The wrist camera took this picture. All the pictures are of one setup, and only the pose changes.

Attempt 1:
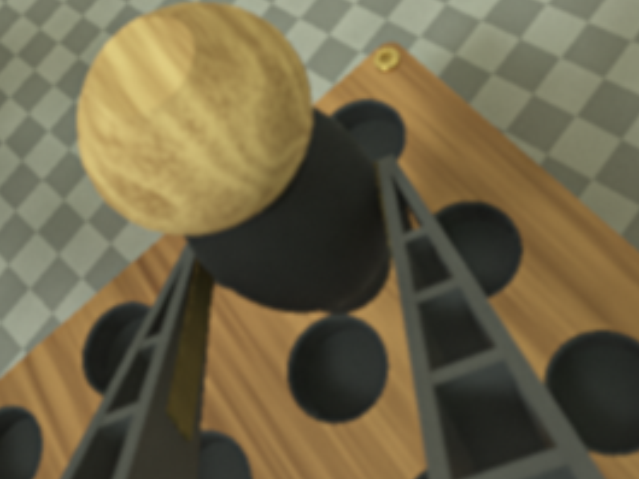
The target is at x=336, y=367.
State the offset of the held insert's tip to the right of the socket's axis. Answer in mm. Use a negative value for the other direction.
10
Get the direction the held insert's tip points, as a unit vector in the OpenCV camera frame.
[0.36, 0.46, 0.81]

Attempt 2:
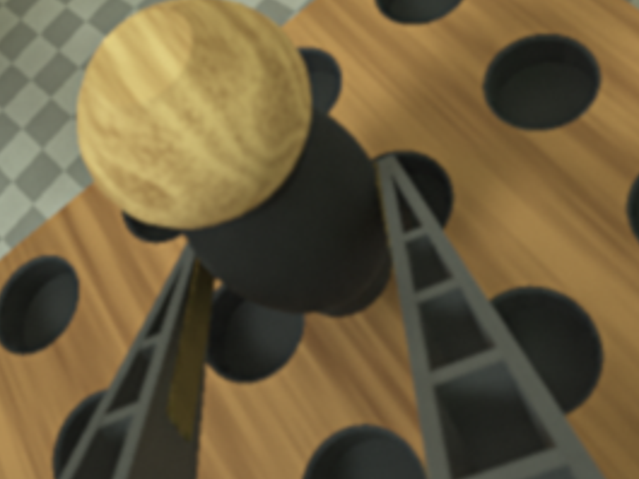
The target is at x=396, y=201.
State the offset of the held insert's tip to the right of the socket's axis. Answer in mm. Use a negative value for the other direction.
-12
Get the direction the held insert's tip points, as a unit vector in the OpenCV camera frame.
[0.37, 0.49, 0.79]

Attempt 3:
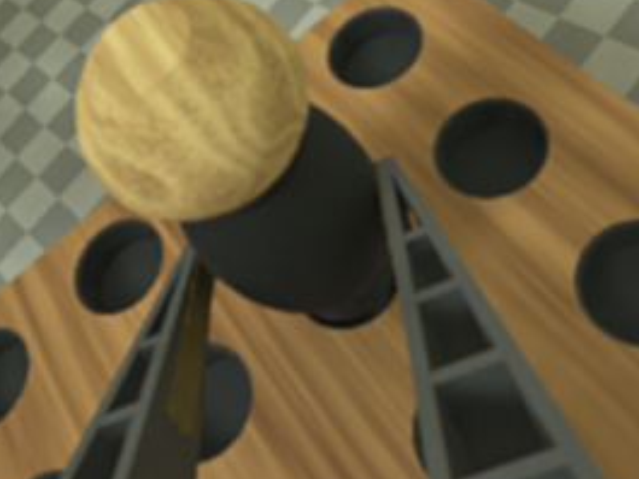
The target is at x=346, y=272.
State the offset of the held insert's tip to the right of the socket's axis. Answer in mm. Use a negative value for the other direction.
0
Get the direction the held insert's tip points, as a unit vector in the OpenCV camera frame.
[0.37, 0.51, 0.78]

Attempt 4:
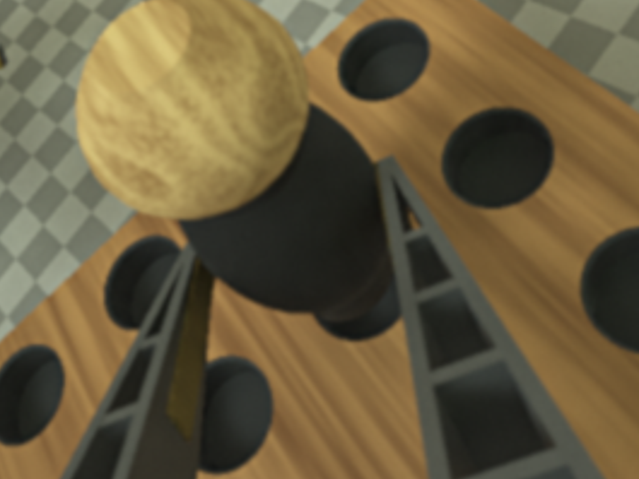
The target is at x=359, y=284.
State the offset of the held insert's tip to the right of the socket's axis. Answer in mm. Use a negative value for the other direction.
0
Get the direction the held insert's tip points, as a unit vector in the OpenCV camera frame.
[0.37, 0.51, 0.77]

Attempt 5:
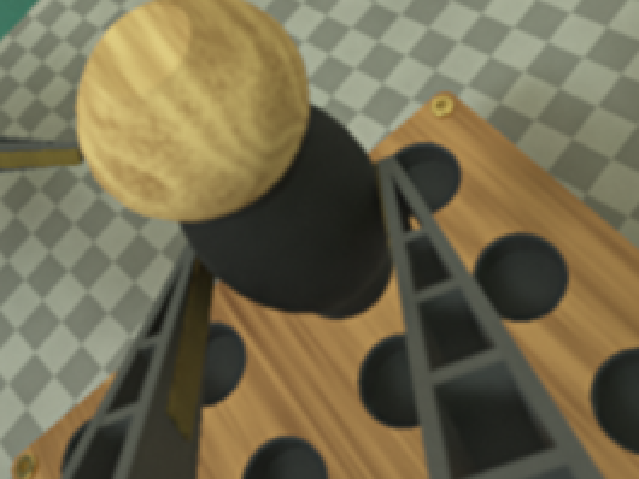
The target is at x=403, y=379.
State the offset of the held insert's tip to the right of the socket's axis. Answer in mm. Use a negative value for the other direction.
4
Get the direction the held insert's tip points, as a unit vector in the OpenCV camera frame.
[0.37, 0.50, 0.78]

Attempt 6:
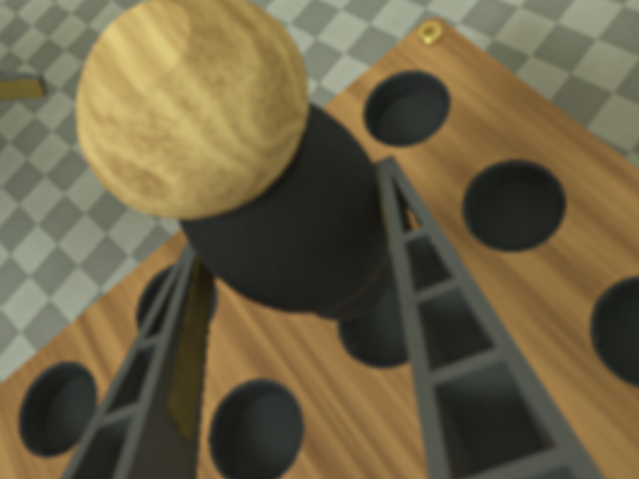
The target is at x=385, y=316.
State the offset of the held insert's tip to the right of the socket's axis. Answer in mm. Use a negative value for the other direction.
0
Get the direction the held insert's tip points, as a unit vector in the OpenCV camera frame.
[0.37, 0.51, 0.77]

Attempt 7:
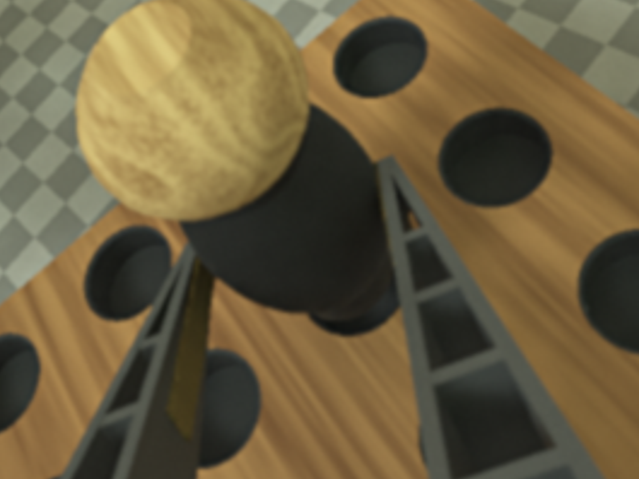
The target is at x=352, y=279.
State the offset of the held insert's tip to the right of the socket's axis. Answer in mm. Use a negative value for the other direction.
0
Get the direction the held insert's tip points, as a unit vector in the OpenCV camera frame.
[0.37, 0.51, 0.78]

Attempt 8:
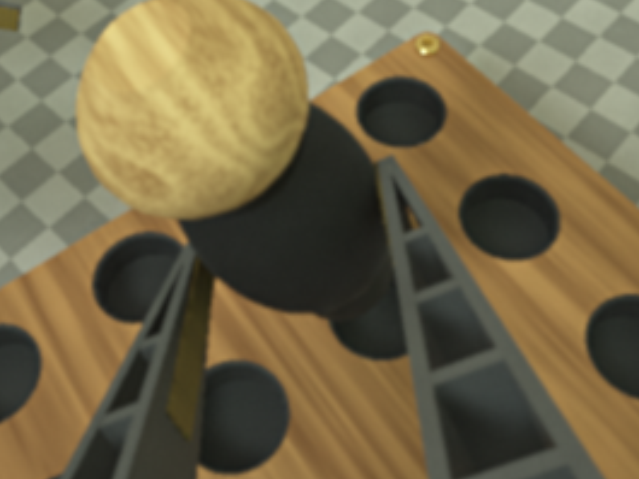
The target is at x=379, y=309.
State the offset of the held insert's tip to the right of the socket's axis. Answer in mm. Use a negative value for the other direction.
-7
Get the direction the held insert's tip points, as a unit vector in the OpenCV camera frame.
[0.37, 0.51, 0.77]
